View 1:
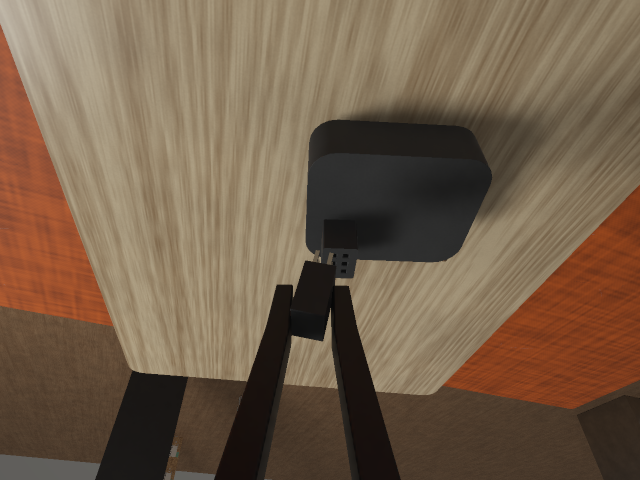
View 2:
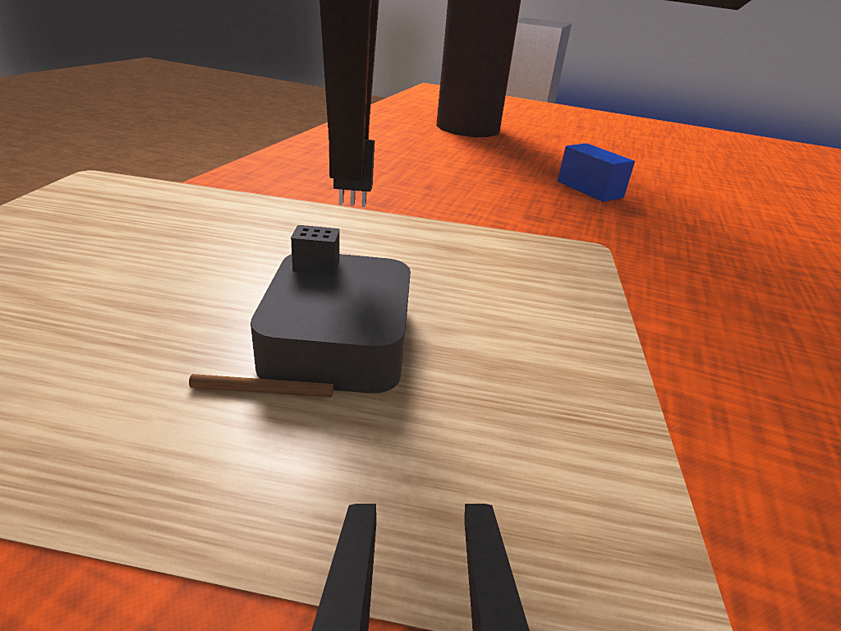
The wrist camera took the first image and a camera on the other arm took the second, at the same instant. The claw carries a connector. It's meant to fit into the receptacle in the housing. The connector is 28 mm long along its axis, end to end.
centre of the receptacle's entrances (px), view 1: (338, 263)
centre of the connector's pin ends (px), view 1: (324, 261)
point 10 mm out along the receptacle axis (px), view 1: (339, 282)
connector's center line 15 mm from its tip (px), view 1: (315, 294)
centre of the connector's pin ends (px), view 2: (352, 204)
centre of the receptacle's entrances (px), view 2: (315, 233)
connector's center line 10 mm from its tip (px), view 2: (353, 182)
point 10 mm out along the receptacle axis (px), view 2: (315, 212)
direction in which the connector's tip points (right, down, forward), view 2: [-0.08, 0.93, 0.37]
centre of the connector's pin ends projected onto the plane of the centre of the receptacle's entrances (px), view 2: (352, 229)
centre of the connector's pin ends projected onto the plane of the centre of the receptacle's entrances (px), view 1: (324, 238)
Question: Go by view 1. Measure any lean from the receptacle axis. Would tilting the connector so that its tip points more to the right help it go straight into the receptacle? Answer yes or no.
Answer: no
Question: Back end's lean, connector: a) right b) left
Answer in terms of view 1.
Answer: b
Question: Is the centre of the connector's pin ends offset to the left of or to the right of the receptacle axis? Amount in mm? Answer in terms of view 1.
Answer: left, 5.8 mm
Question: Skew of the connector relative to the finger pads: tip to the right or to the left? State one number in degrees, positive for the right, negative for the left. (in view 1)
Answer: 11.4
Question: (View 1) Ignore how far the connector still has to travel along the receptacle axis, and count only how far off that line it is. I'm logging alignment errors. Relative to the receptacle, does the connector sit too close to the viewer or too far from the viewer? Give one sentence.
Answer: It sits too close to the viewer.
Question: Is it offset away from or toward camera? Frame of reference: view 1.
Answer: Toward
